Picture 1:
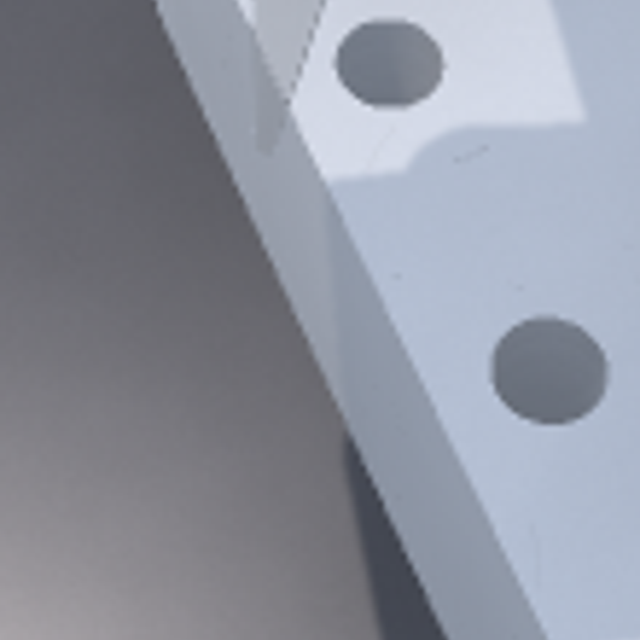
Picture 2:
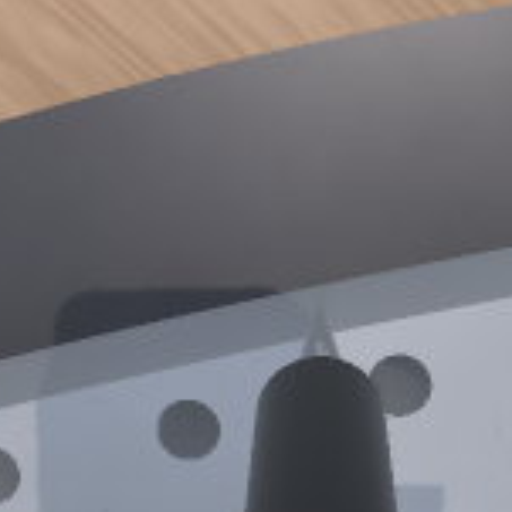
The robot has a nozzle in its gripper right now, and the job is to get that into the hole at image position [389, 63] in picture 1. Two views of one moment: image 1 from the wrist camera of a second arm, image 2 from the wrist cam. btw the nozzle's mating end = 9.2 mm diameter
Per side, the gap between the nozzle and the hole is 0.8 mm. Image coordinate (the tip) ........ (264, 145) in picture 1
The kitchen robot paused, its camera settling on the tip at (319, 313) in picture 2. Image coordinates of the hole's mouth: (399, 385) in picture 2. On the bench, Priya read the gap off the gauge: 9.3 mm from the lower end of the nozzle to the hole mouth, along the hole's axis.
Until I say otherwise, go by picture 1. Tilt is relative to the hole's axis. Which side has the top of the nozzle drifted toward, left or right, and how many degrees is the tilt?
Right, 5°
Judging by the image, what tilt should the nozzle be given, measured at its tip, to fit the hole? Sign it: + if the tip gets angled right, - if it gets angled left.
5°
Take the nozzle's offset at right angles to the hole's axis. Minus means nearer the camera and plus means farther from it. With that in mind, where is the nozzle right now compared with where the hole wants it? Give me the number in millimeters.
-16 mm
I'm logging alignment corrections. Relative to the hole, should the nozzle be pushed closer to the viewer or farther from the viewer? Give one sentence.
It should be pushed farther from the viewer.
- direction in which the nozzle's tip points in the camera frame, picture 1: [-0.16, 0.48, 0.86]
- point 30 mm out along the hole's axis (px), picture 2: (411, 444)
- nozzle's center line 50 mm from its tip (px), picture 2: (320, 448)
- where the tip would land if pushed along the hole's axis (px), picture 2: (319, 300)
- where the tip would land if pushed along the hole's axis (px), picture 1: (266, 198)
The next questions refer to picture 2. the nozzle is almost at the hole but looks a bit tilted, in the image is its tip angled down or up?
its tip is angled up.
